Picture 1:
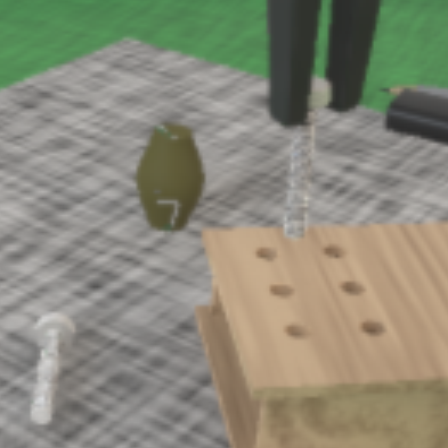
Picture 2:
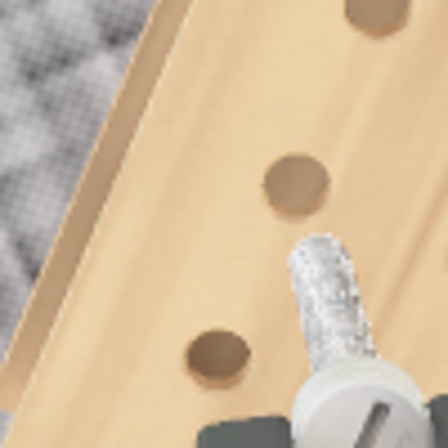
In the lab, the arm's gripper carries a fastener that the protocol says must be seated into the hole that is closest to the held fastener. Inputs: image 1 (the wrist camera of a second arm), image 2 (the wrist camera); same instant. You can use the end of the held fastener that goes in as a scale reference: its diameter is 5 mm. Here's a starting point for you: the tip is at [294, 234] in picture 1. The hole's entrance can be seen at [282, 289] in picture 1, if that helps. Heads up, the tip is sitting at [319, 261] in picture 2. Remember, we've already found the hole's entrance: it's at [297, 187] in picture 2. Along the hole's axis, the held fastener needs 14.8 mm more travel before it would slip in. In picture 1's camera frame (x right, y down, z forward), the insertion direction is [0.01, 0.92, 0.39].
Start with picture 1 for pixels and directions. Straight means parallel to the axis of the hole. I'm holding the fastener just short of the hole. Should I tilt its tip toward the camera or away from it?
Away from the camera.

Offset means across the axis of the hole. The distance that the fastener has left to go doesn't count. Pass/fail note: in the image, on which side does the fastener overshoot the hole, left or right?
Right
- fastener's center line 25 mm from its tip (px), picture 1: [304, 132]
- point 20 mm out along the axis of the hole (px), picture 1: [291, 213]
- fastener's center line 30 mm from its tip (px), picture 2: [355, 406]
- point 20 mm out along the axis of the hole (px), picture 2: [313, 275]
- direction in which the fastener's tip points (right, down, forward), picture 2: [-0.13, -0.36, 0.93]
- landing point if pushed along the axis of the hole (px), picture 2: [307, 197]
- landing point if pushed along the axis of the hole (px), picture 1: [287, 290]

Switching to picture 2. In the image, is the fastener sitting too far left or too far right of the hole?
Right
